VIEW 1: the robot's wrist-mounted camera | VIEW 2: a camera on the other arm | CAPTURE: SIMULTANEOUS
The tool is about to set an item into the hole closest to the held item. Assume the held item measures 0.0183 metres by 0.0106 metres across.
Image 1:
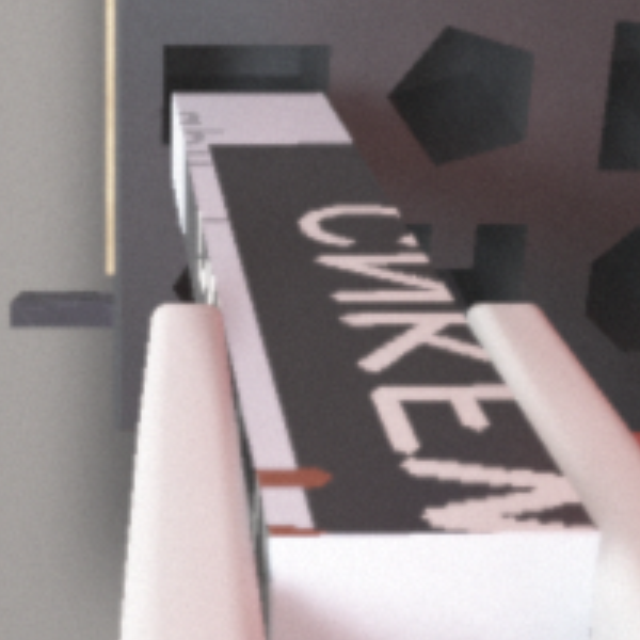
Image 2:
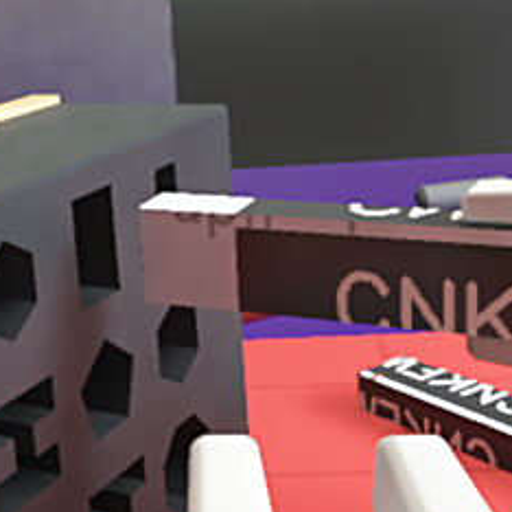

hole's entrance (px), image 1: (245, 96)
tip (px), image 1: (246, 134)
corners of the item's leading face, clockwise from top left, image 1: (173, 94), (321, 93), (319, 174), (172, 175)
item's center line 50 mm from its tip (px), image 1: (318, 321)
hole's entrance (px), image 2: (96, 246)
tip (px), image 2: (153, 246)
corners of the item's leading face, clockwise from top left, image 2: (138, 207), (161, 193), (167, 284), (144, 301)
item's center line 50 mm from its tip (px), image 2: (417, 268)
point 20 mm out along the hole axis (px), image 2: (185, 254)
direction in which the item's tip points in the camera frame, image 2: [-0.89, -0.03, 0.46]
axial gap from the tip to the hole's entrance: 13.0 mm
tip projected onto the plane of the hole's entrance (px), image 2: (96, 242)
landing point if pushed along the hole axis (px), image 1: (238, 96)
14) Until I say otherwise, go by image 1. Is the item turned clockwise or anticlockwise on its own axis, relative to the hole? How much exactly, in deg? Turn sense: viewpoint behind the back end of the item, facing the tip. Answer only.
0°
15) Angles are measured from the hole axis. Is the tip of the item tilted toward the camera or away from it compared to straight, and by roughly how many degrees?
Away from the camera, 4°
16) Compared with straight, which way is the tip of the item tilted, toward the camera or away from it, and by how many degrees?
Away from the camera, 4°
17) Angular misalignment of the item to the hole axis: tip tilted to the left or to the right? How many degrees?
left, 3°
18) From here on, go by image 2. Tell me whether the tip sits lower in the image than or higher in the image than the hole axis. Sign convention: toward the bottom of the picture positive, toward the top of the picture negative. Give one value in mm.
-0.9
